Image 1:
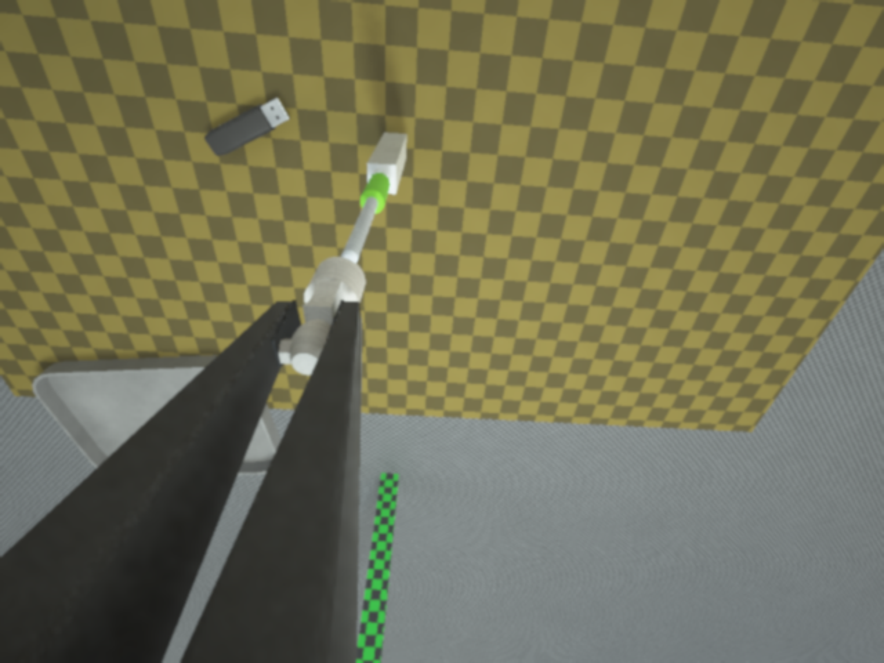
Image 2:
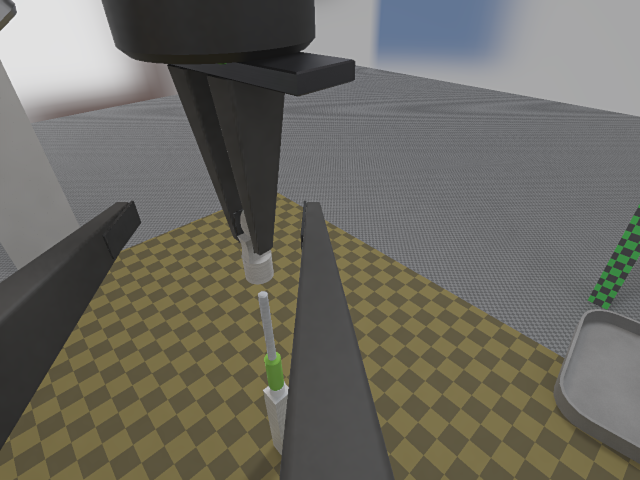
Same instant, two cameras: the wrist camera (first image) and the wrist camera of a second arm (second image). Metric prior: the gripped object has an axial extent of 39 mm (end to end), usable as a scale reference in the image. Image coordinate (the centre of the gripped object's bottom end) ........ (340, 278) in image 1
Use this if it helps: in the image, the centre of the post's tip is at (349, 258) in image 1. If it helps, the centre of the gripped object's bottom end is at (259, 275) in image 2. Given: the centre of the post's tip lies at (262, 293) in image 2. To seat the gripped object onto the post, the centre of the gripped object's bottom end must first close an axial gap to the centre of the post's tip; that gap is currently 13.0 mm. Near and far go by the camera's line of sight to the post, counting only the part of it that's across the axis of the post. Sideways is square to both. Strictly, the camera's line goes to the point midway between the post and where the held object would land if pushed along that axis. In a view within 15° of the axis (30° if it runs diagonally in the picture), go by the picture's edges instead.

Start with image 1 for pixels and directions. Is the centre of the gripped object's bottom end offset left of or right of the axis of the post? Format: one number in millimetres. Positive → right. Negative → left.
0.0

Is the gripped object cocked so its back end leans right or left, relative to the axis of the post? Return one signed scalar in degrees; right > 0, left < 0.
0
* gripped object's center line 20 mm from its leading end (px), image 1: (325, 316)
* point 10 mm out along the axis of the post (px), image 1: (343, 273)
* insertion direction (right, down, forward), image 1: [0.00, -0.58, 0.82]
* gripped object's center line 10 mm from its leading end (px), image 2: (257, 259)
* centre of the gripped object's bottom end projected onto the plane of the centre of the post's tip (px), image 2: (262, 293)
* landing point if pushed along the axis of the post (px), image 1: (348, 259)
